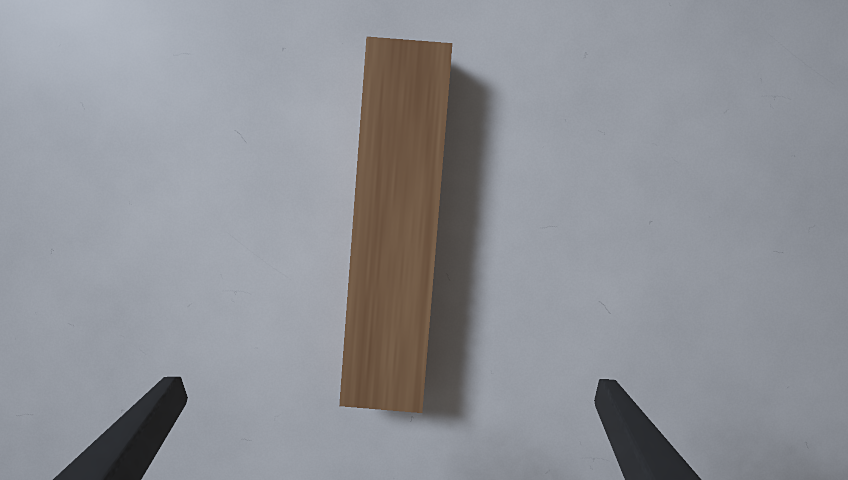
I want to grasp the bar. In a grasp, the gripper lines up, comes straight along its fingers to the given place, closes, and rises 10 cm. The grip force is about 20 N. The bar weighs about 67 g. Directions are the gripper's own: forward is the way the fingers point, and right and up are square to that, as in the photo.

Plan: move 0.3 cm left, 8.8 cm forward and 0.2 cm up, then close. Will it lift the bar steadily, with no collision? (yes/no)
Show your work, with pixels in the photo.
Open fingertips: (272, 230) and (523, 231)
Their height above the table: 1.3 cm
Way in: clear.
The fingers overlap it by 1.1 cm from their tips.
Width at the pads: 3.5 cm
Once gripped, the pads press on it about 5° from head-on.
Weight: about 67 g
Center of mass: (396, 227)
The pads can hold that.
Answer: yes
